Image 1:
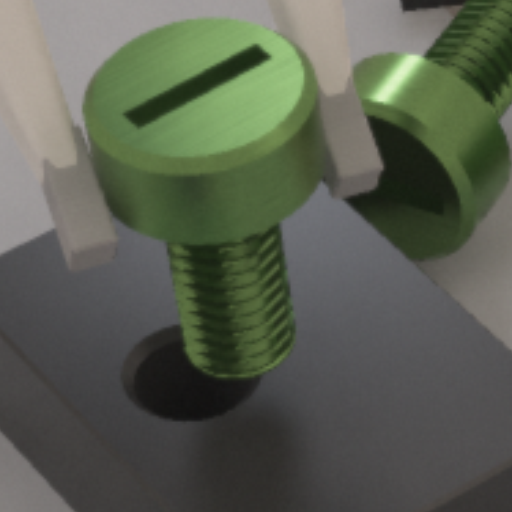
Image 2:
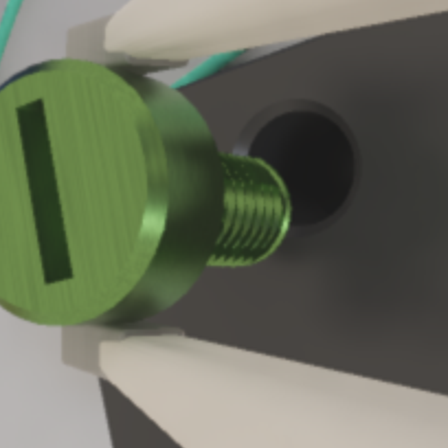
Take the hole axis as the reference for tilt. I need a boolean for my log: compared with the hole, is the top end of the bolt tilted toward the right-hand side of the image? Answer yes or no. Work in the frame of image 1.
no

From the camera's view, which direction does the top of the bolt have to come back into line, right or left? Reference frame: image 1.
Right

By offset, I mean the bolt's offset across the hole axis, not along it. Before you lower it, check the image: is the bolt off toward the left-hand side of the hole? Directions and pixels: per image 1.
No

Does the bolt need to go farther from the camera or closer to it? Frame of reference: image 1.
Farther from the camera, by 3 mm.

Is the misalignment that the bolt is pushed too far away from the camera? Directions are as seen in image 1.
No
